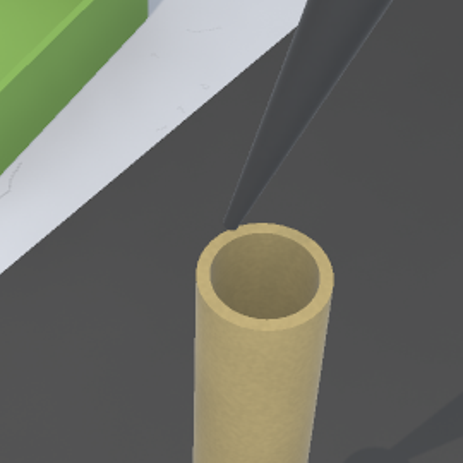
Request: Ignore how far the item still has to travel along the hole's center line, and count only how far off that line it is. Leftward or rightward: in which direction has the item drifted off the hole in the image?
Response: Leftward
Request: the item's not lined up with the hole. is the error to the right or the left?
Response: to the left
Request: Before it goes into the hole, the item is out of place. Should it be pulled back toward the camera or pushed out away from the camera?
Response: Pushed out
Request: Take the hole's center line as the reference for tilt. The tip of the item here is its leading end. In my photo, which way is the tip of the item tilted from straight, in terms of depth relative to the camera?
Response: Toward the camera
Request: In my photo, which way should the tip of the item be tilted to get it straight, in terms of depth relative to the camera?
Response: Away from the camera
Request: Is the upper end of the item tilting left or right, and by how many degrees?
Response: Right, 18 degrees
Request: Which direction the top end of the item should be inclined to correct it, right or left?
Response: It should be inclined to the left.
